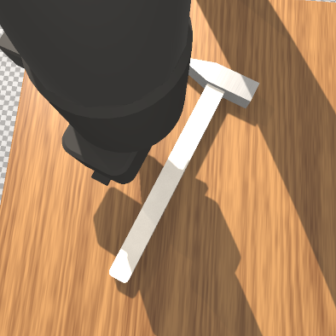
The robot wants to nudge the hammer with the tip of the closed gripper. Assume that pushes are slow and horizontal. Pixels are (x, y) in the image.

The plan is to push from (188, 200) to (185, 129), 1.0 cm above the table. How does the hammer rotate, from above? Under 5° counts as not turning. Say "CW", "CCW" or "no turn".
CW
